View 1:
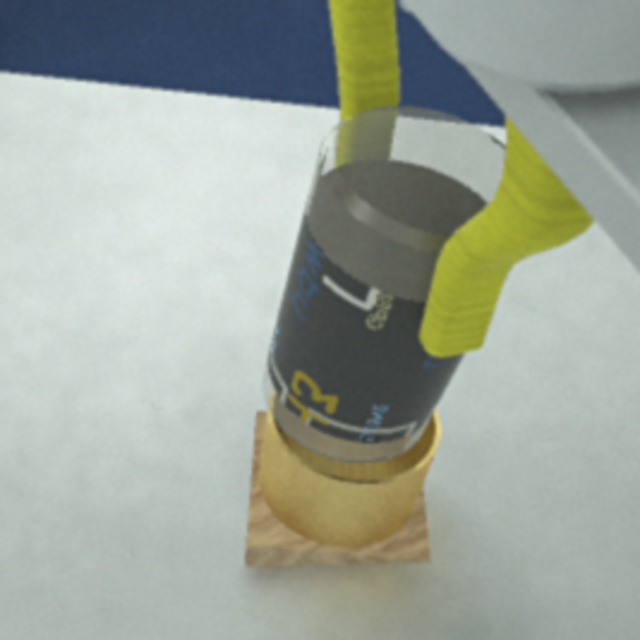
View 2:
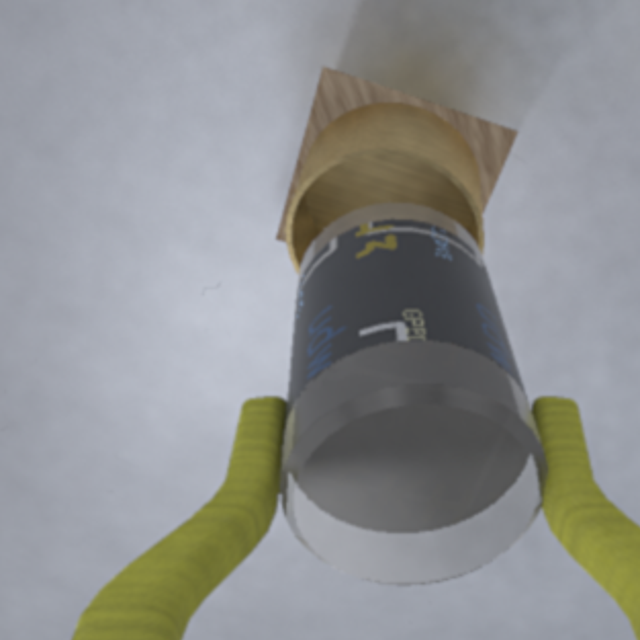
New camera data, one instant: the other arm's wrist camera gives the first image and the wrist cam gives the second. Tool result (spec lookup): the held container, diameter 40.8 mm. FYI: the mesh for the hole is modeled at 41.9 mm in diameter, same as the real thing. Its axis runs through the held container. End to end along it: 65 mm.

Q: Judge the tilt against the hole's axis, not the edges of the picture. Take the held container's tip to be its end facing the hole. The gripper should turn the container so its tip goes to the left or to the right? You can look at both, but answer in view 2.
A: So the tip goes to the right.
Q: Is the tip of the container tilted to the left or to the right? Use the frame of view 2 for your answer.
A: The tip is tilted to the left.
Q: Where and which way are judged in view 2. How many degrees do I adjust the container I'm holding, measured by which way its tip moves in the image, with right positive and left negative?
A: 6°
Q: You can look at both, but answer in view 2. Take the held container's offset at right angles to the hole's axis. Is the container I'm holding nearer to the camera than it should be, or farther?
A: It's farther than it should be.
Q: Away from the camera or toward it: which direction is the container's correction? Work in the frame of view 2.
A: Toward the camera.
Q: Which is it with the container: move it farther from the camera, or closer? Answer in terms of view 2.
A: Move it closer to the camera, 5.0 mm.
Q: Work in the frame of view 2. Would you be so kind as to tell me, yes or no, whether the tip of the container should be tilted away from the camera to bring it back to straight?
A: No
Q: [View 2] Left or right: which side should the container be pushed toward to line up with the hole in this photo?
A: left
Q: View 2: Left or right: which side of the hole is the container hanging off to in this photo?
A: right
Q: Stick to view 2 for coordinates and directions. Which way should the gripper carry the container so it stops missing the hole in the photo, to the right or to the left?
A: It should carry it to the left.
